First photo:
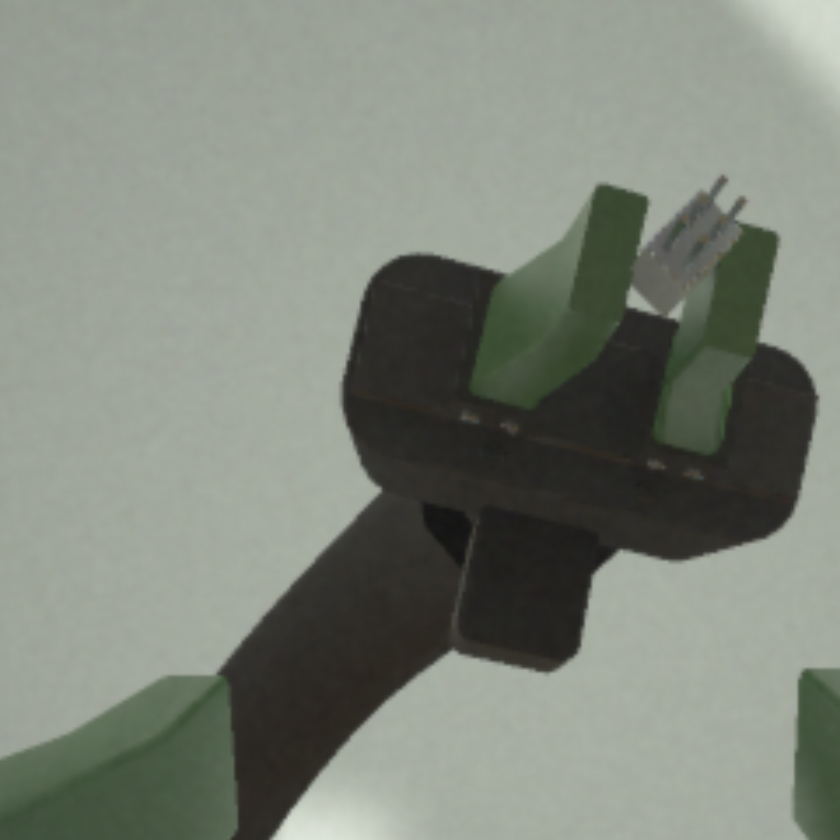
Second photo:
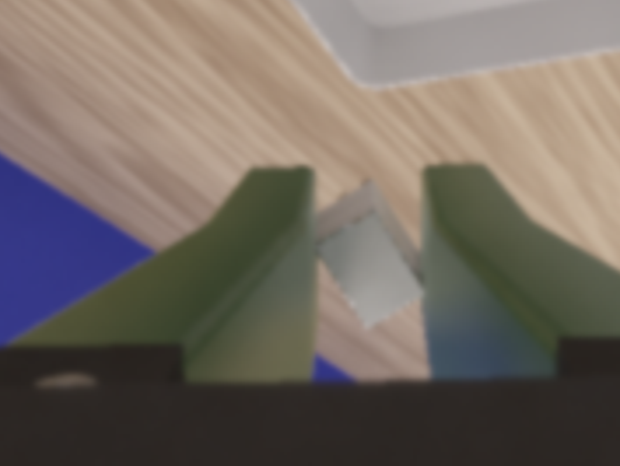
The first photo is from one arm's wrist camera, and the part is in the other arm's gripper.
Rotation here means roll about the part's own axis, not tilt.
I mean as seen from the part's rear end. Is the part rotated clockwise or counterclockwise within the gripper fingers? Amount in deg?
counterclockwise, 31°
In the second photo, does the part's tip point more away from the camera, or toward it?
away
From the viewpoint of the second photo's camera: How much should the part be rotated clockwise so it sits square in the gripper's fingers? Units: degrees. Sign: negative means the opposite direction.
+31
